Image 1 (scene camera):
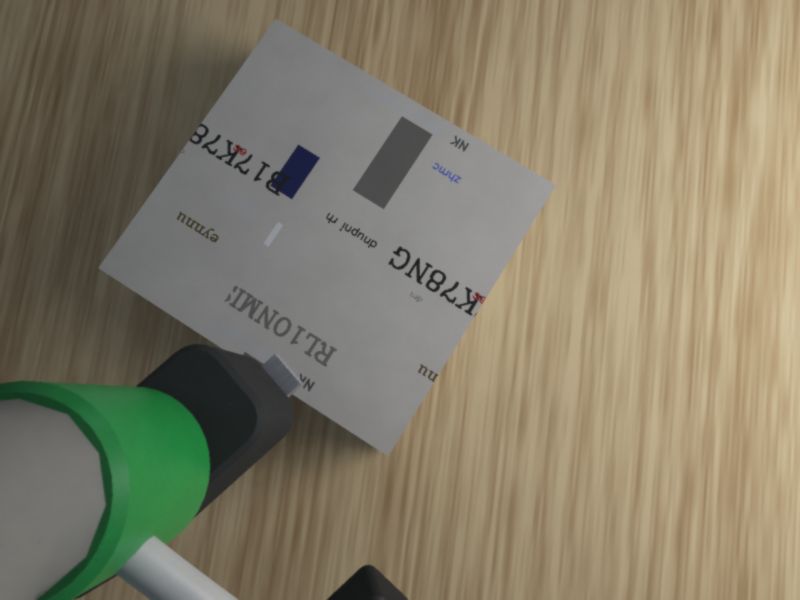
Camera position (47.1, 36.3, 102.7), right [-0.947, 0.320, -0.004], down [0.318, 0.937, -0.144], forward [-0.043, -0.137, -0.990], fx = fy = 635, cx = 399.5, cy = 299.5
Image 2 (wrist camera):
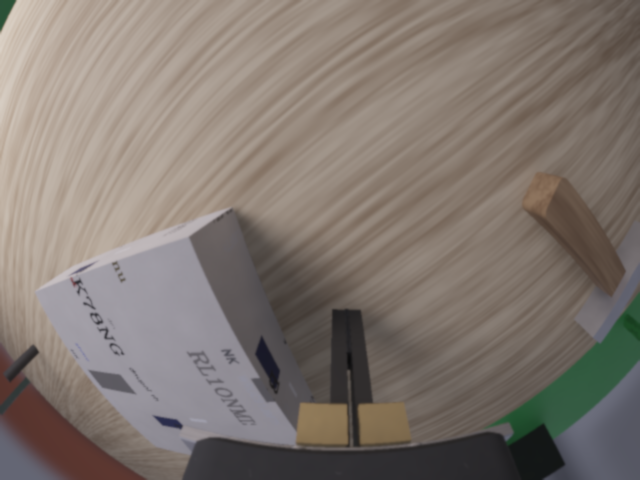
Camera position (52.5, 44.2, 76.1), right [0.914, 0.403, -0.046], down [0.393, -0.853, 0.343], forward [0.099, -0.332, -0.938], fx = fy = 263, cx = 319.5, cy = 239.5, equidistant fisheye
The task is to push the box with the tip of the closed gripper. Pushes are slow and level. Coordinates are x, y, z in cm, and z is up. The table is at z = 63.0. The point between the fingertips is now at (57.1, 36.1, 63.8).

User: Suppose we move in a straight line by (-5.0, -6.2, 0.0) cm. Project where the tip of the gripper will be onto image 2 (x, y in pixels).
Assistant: (239, 354)

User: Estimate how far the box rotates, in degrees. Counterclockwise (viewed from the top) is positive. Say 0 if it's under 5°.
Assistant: 0
